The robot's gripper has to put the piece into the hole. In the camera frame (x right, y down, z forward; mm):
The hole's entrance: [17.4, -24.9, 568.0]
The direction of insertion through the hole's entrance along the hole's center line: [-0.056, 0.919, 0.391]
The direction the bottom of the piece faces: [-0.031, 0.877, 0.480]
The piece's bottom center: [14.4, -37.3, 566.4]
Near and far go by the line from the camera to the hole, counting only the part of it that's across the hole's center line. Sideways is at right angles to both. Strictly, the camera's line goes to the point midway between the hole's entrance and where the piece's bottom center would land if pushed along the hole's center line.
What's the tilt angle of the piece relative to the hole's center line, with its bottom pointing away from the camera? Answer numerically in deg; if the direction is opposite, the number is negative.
5.7
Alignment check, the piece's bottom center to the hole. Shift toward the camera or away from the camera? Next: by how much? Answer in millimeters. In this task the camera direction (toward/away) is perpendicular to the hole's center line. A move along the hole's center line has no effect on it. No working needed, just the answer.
3.2 mm toward
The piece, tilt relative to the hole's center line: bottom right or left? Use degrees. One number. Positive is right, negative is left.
1.1
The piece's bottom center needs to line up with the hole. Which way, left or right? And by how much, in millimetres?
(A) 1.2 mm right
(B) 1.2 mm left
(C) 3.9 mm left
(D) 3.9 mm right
D
